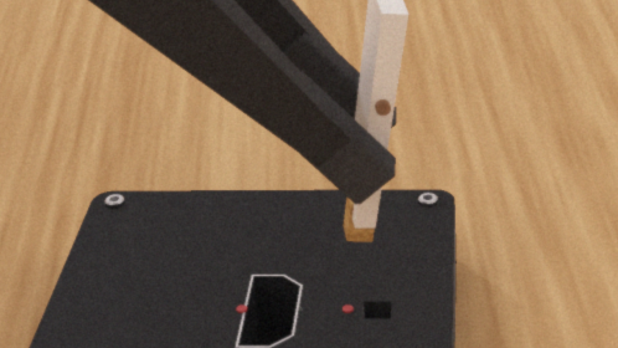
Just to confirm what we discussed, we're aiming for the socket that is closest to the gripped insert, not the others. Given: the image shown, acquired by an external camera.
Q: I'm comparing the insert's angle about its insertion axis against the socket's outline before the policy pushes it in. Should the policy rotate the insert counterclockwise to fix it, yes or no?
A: No.
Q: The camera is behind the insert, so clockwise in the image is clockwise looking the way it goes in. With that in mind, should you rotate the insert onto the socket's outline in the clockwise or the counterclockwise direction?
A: Rotate it in the clockwise direction.
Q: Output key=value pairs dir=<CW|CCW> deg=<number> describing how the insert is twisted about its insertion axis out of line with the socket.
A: dir=CCW deg=12
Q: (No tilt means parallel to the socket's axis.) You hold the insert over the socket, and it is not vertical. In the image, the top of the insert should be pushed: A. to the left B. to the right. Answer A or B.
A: A
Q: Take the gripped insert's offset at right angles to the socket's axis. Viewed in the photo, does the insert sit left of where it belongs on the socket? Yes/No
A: Yes
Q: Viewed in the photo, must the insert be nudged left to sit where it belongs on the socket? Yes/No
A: No
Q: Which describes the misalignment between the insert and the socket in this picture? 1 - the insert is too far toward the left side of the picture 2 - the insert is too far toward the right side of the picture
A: 1
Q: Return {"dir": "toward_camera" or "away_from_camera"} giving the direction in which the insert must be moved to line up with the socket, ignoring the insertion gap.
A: {"dir": "toward_camera"}
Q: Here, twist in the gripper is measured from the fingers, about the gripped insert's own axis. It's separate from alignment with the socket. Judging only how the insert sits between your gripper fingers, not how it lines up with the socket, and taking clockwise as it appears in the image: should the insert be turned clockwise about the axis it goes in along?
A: Yes
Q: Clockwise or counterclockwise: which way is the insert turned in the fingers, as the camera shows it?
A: counterclockwise
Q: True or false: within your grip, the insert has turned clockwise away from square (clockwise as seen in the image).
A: False
